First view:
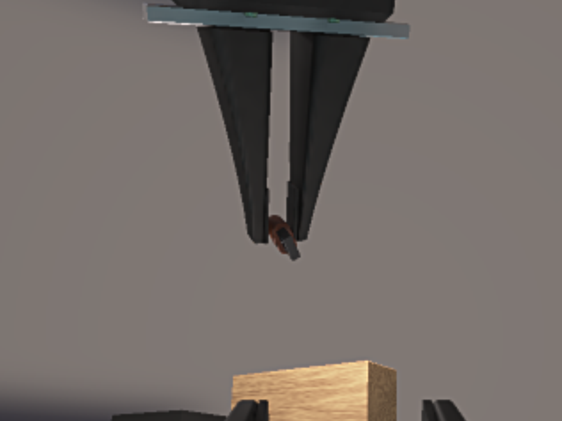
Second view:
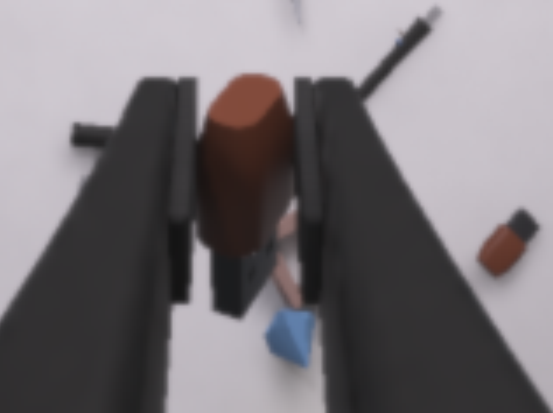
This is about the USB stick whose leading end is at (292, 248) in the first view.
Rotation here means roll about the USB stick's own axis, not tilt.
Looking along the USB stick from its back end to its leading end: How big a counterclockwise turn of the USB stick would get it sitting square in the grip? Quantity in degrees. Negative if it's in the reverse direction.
+26
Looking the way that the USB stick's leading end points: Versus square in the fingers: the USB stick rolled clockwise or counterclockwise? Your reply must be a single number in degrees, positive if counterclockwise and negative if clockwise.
-26
